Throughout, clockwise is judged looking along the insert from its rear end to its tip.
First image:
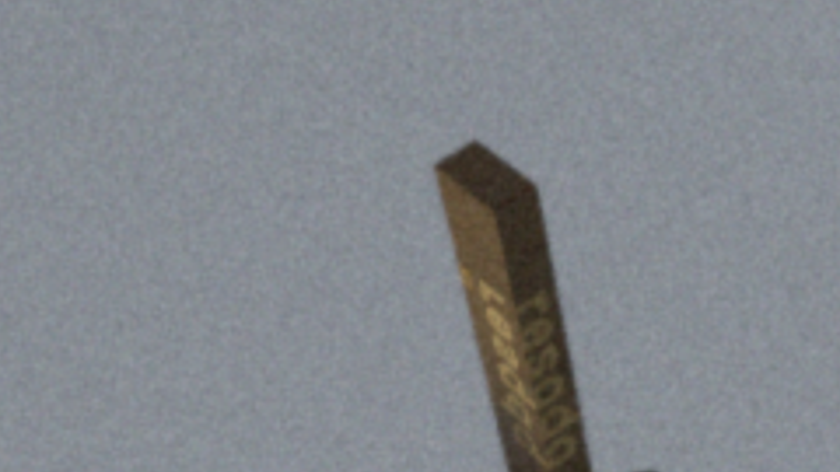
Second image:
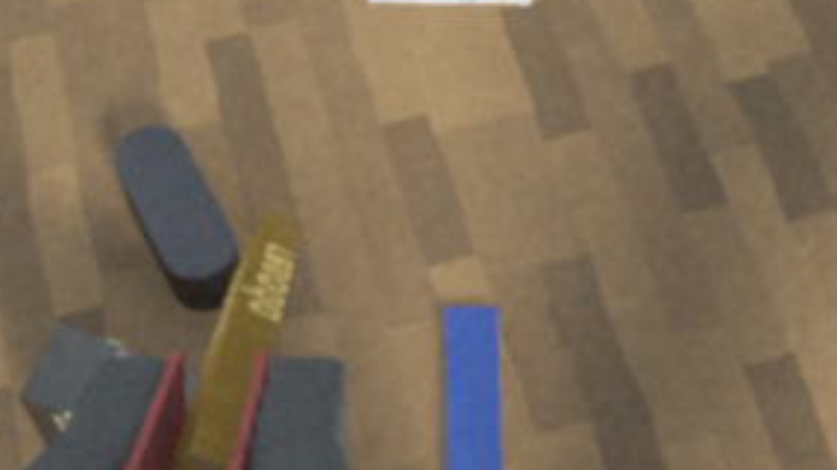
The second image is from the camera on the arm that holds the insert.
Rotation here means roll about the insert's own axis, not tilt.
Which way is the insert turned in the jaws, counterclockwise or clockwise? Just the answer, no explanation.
Clockwise
